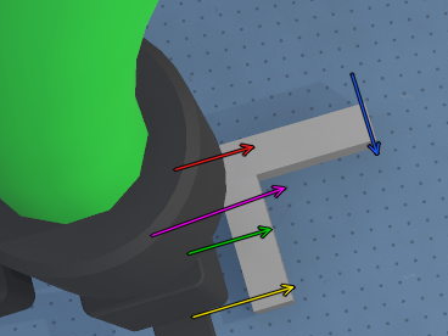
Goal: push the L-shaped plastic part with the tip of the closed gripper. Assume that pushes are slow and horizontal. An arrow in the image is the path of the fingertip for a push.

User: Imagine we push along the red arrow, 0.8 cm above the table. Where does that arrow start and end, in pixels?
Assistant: From [175, 169] to [252, 147]

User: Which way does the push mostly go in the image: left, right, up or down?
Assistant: right

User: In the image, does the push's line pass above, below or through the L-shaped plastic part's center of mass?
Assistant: Above it

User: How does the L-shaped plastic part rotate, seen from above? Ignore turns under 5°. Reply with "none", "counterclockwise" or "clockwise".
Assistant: clockwise
